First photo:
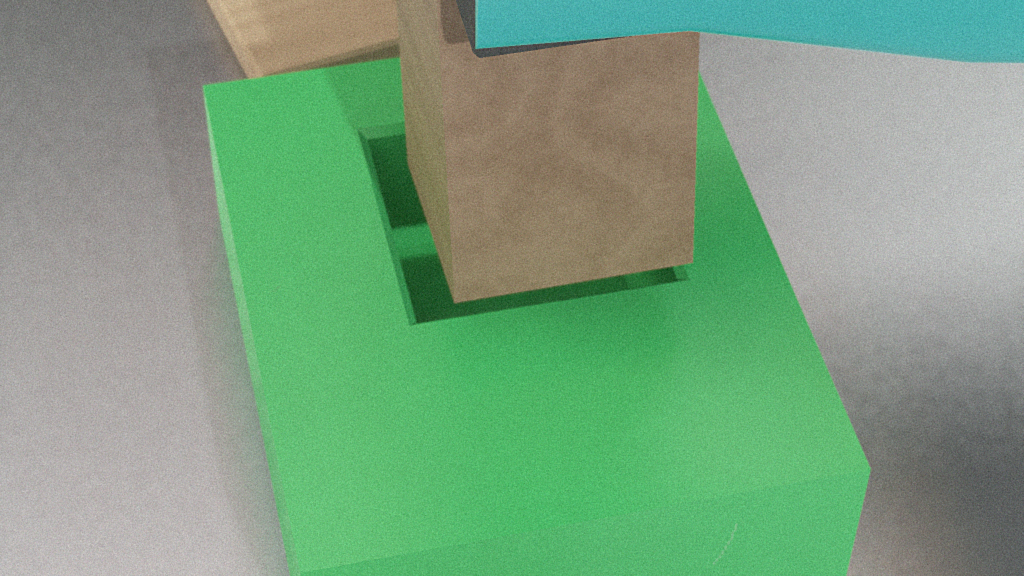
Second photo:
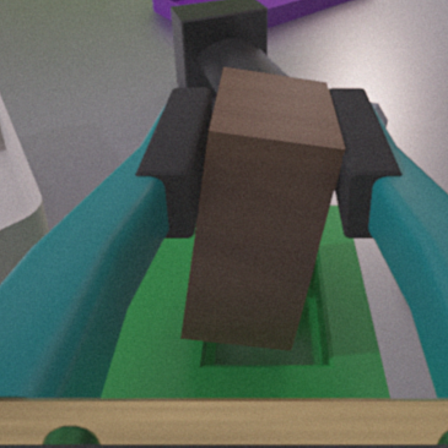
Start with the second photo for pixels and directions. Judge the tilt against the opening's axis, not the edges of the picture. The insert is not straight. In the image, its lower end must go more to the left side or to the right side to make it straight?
right
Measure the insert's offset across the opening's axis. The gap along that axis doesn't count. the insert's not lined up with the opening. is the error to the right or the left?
to the left
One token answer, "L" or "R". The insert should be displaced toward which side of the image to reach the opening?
R
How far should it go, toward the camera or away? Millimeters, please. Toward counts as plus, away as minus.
-1.0 mm
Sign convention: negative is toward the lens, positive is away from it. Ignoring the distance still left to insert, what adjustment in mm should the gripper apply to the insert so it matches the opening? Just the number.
1.0
